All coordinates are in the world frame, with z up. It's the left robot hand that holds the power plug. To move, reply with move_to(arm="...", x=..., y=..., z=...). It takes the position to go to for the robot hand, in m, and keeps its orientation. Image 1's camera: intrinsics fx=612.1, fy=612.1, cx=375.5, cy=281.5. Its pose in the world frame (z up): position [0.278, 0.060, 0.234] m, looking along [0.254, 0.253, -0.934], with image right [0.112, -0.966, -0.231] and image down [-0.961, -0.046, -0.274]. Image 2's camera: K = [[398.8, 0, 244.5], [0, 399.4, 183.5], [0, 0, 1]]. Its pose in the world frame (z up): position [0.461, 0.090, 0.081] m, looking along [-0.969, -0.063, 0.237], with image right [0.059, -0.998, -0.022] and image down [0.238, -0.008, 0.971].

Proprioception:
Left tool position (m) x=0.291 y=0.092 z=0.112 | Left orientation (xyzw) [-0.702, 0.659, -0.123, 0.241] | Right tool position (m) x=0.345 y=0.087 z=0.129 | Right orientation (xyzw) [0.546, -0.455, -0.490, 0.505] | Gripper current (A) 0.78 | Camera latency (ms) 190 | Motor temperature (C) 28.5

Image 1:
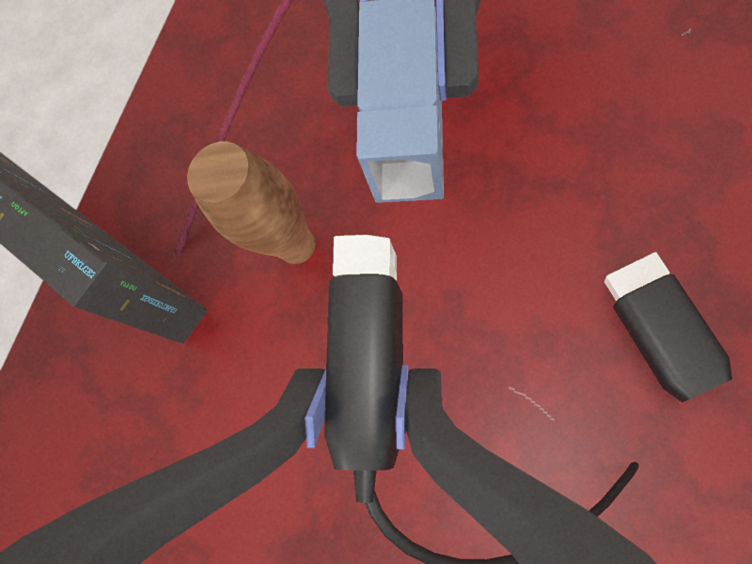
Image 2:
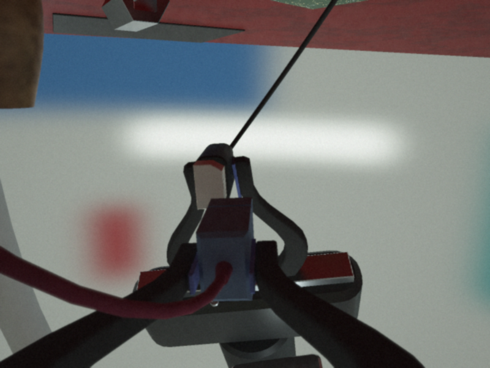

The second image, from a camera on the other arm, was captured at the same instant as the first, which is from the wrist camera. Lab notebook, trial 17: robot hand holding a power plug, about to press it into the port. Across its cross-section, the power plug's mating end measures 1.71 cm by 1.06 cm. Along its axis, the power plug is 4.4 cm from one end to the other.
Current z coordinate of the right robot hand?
0.129
